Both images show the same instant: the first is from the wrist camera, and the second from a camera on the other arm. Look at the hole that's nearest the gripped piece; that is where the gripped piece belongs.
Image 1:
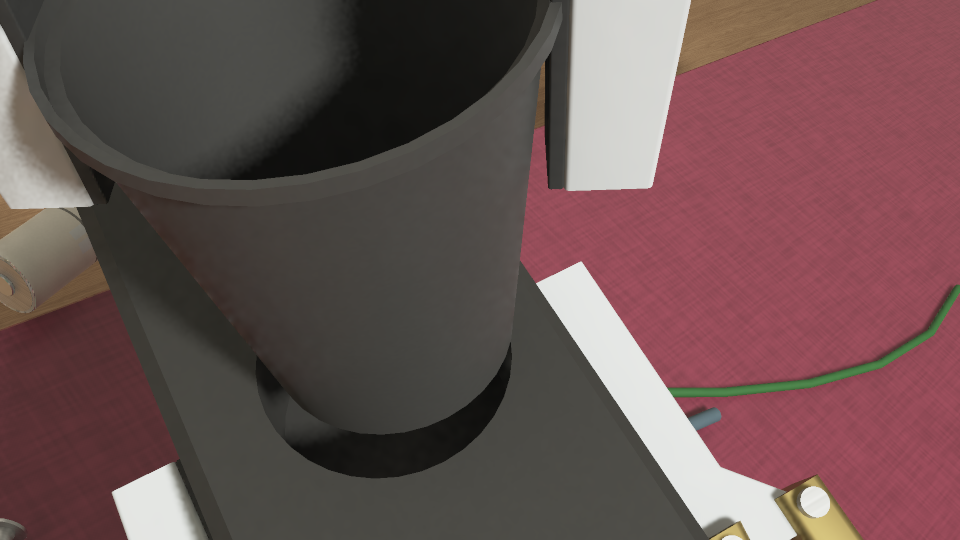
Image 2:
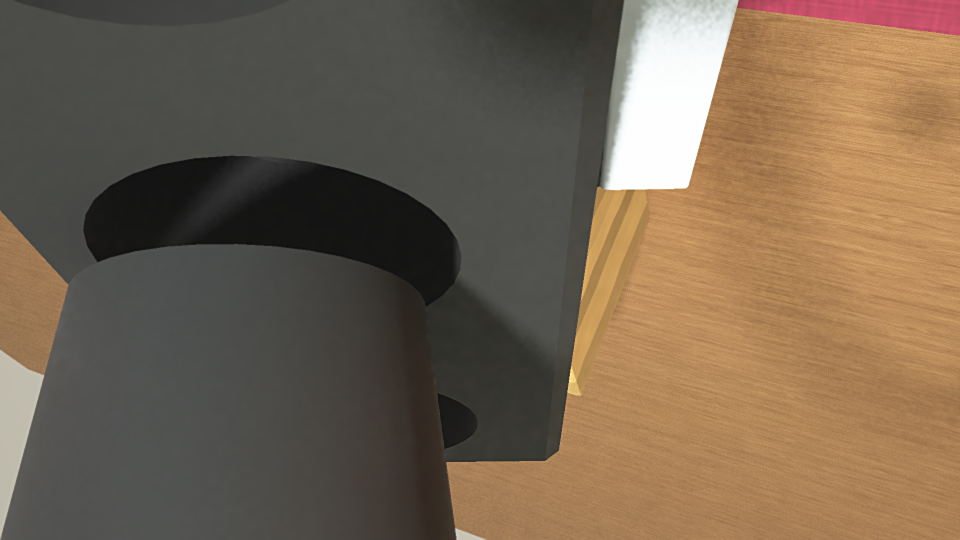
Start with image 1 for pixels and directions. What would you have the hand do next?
Tilt the gripped piece's rear end 3° to the right and 6° toward the viewer, pivoting on its tip. Shift the gripped piece 1.9 mm to the left and 2.0 mm toward the viewer. Then slide it straight in.
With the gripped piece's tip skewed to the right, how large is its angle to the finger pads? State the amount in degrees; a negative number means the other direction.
2
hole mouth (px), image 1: [384, 354]
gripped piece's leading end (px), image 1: [391, 324]
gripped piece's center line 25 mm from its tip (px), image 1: [358, 209]
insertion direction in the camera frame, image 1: [0.01, 0.52, 0.86]
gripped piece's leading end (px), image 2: [252, 307]
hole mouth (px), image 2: [278, 258]
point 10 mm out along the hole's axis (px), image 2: [268, 351]
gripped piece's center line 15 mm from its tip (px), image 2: [244, 460]
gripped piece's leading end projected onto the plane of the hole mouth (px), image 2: [257, 264]
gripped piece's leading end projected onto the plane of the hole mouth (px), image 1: [394, 340]
